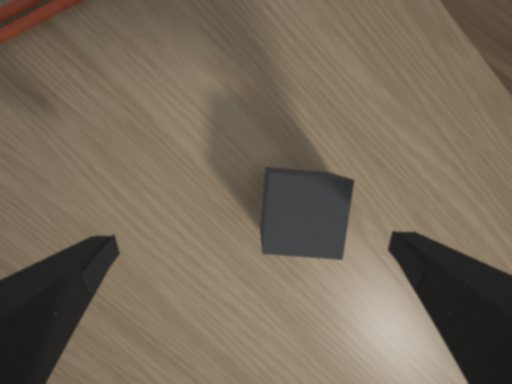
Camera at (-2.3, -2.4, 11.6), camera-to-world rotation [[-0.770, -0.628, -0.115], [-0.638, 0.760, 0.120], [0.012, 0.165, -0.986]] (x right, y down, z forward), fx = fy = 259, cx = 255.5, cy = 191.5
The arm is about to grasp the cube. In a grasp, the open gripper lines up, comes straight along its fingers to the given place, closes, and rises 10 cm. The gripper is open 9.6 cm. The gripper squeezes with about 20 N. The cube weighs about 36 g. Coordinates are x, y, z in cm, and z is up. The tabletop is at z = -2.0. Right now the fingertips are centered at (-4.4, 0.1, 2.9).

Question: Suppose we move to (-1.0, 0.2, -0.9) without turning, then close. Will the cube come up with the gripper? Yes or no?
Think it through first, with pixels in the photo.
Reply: Open fingertips: (98, 173) and (297, 171)
Their height above the table: 1.1 cm
Way in: a finger hits the cube at (307, 200).
Answer: No
